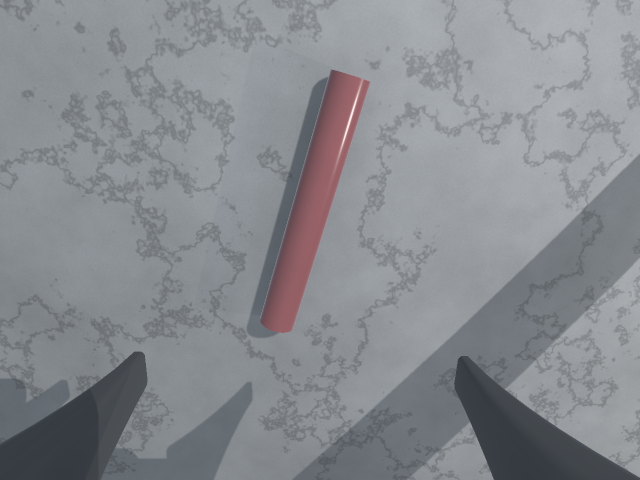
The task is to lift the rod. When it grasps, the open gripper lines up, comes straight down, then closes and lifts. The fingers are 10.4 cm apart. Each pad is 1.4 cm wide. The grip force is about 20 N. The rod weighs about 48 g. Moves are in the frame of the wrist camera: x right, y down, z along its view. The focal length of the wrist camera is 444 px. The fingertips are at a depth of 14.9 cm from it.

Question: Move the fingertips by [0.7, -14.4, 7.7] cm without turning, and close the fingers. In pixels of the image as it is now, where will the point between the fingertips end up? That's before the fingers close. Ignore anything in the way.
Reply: [322, 42]

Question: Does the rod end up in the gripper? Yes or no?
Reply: No

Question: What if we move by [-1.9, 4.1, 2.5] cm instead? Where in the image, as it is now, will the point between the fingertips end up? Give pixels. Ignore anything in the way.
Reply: [258, 454]

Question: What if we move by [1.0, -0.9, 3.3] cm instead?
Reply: [331, 324]

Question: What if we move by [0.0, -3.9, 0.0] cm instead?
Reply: [302, 253]

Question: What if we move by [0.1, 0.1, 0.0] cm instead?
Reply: [305, 373]
